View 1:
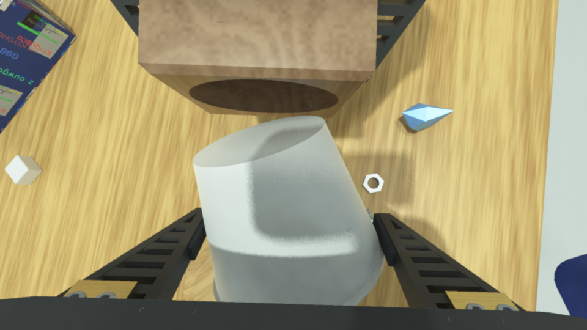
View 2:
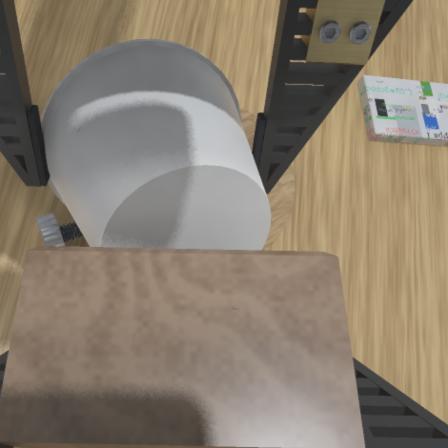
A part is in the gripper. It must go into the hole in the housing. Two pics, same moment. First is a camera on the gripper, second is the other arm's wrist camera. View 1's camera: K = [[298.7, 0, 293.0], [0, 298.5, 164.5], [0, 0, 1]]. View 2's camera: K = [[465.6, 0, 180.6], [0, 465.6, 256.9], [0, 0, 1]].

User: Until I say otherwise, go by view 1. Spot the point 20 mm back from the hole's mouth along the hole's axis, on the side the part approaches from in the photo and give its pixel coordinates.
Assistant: (263, 152)

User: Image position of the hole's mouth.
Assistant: (265, 100)

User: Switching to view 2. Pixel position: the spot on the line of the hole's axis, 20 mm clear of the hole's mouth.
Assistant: (183, 233)

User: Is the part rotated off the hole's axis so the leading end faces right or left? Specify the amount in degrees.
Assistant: right, 17°

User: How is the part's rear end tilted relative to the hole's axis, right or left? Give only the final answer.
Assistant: left

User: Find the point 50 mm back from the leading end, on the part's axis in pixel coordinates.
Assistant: (147, 153)

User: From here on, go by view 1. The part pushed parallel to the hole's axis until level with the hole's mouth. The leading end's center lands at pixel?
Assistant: (260, 97)

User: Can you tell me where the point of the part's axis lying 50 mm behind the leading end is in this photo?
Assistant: (294, 246)

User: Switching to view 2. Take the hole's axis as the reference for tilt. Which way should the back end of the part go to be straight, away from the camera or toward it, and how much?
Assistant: Toward the camera, 21 degrees.

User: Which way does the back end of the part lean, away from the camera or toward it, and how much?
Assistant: Away from the camera, 21 degrees.

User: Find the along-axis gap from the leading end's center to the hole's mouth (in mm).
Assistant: 14.9 mm

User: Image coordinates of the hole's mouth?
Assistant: (181, 297)

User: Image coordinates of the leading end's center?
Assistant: (188, 242)

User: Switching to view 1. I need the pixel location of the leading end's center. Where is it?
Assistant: (258, 137)

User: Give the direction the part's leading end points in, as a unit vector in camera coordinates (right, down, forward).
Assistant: [-0.26, -0.90, -0.35]

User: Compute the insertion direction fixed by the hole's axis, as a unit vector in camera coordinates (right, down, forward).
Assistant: [0.03, -1.00, 0.00]

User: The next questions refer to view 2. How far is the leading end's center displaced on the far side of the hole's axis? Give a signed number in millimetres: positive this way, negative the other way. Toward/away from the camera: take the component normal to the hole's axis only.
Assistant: -4.1

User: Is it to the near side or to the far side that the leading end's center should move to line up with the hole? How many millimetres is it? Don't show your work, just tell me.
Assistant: far side, 4.1 mm

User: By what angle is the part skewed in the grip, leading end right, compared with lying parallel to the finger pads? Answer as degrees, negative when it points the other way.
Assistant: 17

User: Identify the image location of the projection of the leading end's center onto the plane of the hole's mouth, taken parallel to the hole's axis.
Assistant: (188, 291)
